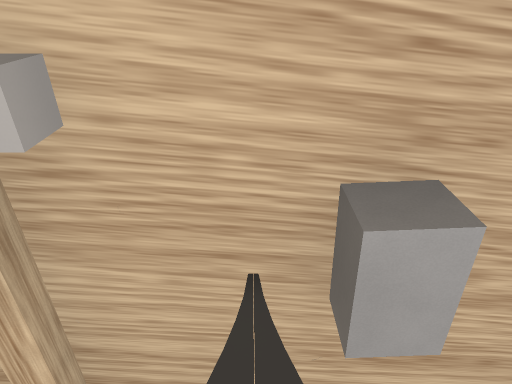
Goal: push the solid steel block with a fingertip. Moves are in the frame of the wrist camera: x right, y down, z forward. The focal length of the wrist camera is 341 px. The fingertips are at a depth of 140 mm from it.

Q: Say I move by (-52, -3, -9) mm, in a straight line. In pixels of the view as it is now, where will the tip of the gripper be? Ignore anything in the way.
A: (118, 273)

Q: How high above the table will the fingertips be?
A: 17 mm

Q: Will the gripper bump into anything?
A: No

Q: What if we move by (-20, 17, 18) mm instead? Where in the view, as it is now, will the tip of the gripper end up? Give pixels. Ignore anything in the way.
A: (210, 303)
